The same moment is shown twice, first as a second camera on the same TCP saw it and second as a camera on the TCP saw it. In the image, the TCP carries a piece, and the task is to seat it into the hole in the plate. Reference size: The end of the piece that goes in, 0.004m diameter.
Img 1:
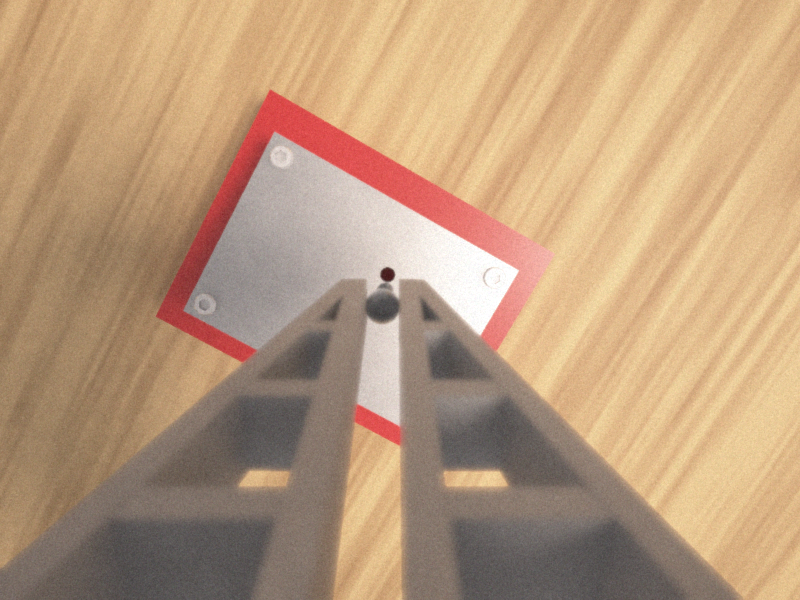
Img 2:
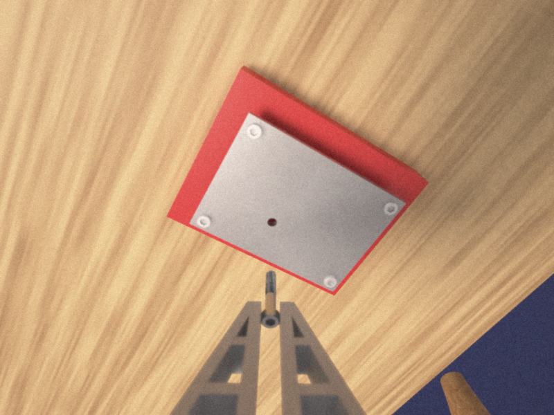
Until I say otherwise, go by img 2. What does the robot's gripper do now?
It's lined up and straight, so guide it straight in.
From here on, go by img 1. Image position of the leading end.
(385, 291)
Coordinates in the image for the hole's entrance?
(387, 274)
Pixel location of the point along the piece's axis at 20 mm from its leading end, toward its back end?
(383, 303)
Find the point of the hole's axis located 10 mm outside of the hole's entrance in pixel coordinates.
(387, 277)
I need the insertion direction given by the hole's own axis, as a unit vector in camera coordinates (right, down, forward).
[-0.01, -0.14, 0.99]
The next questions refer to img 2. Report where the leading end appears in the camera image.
(270, 274)
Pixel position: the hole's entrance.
(272, 222)
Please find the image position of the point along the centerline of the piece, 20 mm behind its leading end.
(270, 311)
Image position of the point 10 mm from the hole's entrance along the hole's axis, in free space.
(272, 232)
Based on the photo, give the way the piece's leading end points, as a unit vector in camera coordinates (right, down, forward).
[-0.01, -0.45, 0.89]
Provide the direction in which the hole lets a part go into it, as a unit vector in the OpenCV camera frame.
[0.00, -0.45, 0.89]
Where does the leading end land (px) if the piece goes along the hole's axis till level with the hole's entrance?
(271, 222)
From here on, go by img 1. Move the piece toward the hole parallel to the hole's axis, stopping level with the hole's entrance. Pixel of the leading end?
(388, 274)
